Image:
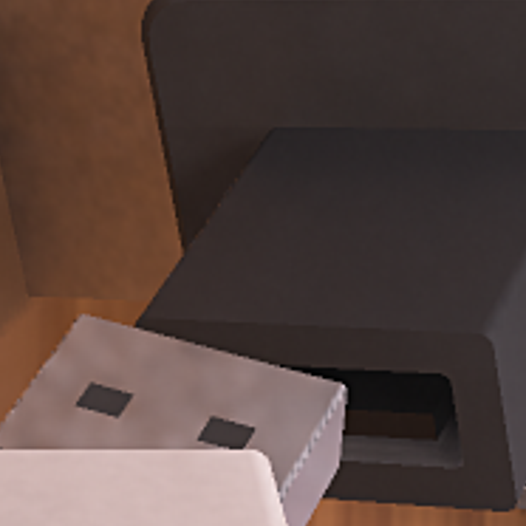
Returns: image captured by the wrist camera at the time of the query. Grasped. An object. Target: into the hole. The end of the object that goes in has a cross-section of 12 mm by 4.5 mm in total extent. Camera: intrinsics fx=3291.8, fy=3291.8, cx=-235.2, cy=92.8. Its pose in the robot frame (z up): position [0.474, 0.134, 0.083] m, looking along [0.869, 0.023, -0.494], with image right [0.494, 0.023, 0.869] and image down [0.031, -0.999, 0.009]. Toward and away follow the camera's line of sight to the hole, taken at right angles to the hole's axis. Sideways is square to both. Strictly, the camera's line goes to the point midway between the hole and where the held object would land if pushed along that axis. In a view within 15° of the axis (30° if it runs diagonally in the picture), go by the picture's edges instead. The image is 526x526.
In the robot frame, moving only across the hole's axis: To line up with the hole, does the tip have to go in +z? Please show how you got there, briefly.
Move right ≈ 4.7 mm, along [0.28, -0.50, 0.82]
Move away from the camera ≈ 3.2 mm, along [0.40, -0.72, -0.57]
z: 4.7 × 0.82 + 3.2 × -0.57 = 2.0 mm
Answer: Yes
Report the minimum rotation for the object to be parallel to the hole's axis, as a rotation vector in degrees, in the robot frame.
[0, 0, 0]
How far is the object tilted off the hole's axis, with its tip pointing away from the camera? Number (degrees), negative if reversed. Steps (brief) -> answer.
If it were straight, the object would be seen about 39° from end-on
It's seen about 39° from end-on
Its back end leans 39 - 39 = 0°
Answer: 0
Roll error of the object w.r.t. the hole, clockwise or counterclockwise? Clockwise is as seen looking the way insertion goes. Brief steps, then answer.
Across its tip, its midline runs from (77, 352) to (344, 426)
Matched to the hole, that would run from (79, 381) to (343, 396)
So it's rolled about 14° clockwise
Answer: Clockwise
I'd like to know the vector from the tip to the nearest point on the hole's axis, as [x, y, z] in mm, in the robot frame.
[2.6, -4.7, 2.0]
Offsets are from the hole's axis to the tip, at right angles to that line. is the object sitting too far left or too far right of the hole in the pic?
too far left
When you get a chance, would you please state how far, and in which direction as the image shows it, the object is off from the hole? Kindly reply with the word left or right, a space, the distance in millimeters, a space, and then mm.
left 4.7 mm
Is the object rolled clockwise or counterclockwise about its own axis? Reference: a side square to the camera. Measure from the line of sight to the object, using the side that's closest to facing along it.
Counterclockwise
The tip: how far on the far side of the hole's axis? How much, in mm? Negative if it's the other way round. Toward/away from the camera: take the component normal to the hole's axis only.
-3.2
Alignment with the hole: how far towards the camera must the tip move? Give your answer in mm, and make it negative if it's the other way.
-3.2
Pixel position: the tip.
(208, 388)
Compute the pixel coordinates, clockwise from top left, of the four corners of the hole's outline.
(183, 360), (449, 374), (464, 468), (201, 451)
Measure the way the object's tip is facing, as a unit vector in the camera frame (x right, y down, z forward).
[0.44, -0.46, 0.77]
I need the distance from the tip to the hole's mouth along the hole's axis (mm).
6.7 mm
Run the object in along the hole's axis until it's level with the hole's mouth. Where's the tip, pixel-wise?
(260, 308)
